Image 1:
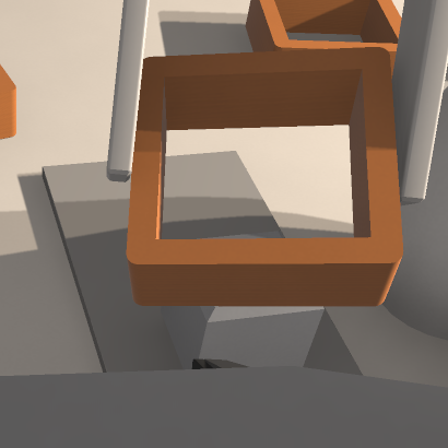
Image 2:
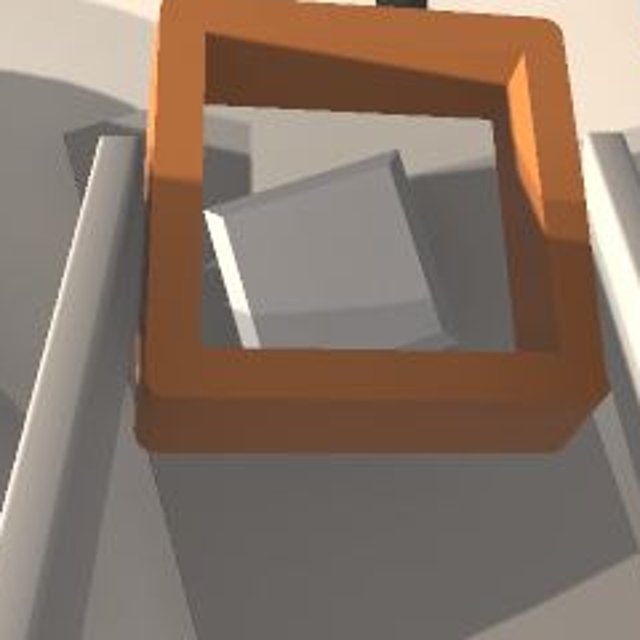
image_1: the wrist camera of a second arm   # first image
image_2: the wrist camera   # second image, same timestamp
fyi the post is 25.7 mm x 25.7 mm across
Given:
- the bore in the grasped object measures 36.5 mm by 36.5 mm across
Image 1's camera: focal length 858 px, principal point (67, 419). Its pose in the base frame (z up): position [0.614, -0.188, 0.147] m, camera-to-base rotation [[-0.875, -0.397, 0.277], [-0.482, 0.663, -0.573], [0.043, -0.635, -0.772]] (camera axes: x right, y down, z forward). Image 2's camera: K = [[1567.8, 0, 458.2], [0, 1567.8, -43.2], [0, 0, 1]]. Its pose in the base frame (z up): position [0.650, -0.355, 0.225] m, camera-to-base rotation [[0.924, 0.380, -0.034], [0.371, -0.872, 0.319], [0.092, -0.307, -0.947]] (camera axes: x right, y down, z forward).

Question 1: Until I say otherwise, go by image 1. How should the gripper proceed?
Tilt the grasped object's upper end 5° right and 20° away from the camera, pivoting on its leading end. Twist it 17° counterclockwise, as seen from its upper end. Then push it straight on.
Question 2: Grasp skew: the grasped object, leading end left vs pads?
no
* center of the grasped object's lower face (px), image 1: (256, 202)
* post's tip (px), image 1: (247, 267)
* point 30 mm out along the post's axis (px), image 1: (281, 143)
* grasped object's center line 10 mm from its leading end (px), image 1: (259, 170)
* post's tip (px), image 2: (331, 274)
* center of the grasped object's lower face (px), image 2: (351, 250)
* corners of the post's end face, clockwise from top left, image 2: (222, 217), (388, 165), (442, 331), (272, 389)
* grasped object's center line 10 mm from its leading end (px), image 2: (367, 209)
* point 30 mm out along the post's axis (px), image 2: (336, 241)
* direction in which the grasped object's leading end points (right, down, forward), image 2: [-0.23, 0.59, 0.77]
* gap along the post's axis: 17.0 mm
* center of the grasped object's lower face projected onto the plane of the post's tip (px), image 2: (347, 268)
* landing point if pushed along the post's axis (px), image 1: (239, 268)
